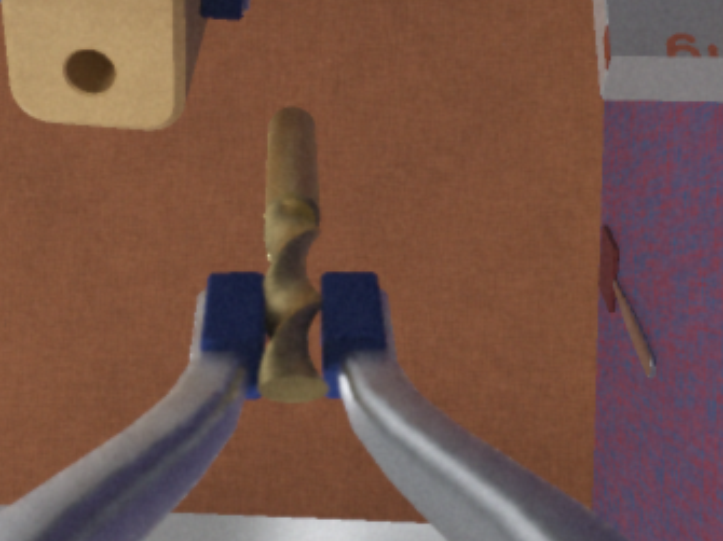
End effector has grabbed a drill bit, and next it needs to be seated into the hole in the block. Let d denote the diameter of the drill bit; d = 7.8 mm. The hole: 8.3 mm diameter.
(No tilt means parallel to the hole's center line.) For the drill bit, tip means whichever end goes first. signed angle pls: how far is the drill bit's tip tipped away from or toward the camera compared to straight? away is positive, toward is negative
+11°

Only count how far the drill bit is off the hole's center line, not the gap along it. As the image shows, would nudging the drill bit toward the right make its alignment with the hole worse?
Yes

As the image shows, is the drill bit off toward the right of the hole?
Yes

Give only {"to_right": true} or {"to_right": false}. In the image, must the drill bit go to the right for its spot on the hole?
{"to_right": false}
